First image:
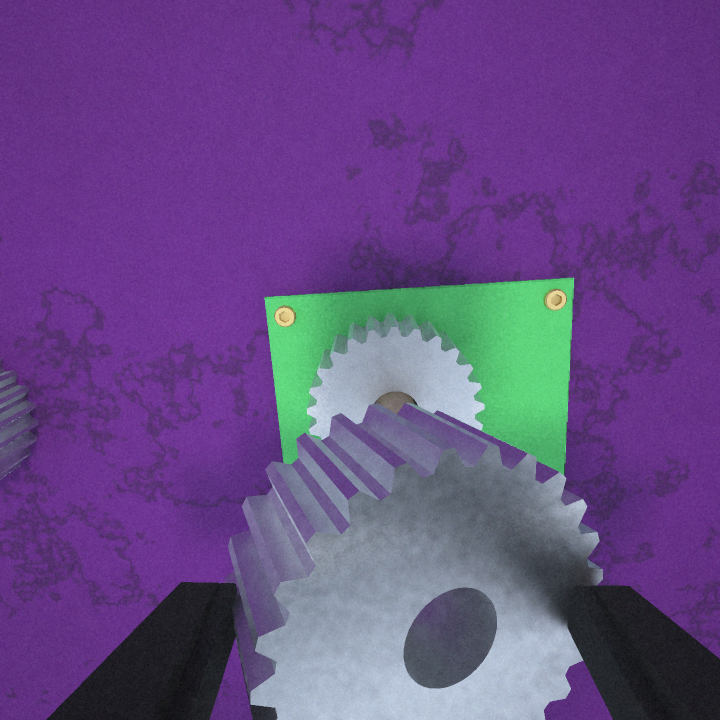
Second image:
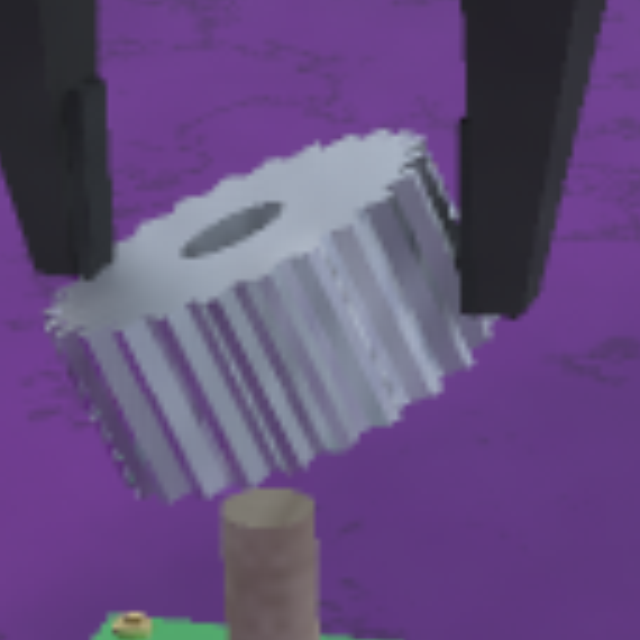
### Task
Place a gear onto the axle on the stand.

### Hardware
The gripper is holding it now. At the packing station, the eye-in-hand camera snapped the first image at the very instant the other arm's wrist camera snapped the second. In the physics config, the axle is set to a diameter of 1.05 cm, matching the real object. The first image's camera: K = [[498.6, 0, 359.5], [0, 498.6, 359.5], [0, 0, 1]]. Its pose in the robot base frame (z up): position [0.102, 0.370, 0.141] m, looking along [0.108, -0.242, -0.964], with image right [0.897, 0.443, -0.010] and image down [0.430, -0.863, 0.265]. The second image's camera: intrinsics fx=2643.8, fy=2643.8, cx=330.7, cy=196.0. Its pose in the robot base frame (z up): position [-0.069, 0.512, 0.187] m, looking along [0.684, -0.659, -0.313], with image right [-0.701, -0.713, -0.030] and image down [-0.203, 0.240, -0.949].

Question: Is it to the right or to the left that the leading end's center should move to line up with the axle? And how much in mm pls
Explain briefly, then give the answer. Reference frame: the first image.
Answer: Leading end at (380, 549), axle at (408, 496)
Gap along the axis ≈ 14.6 mm
Pushed straight on, it lands at (377, 497)
Its miss has a component of 30.6 px to the left
Scale that way ≈ 5.62 px/mm
Offset = 30.6 / 5.62 = 5.4 mm
Answer: 5.4 mm right
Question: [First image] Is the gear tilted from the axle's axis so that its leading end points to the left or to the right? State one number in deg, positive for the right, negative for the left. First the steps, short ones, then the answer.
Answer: Leading end at (380, 549)
20 mm back along its center line: (452, 638)
If it were straight, that would be at (385, 663)
The difference has a component of 69.3 px to the right
At about 8.93 px/mm, that's 69.3 / 8.93 = 7.8 mm
Its back end leans asin(7.8 / 20) = 23° that way, so its leading end points to the left
Answer: -23
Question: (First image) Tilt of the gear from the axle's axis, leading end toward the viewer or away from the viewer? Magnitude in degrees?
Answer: 3° away
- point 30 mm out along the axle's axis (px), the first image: (429, 628)
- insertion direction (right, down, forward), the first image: [0.01, -0.26, 0.96]
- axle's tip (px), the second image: (267, 507)
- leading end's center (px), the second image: (310, 389)
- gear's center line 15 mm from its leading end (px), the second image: (252, 270)
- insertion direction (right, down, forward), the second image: [0.03, 0.95, 0.31]
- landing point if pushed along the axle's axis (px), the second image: (314, 511)
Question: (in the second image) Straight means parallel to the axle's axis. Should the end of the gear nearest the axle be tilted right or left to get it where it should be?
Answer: left
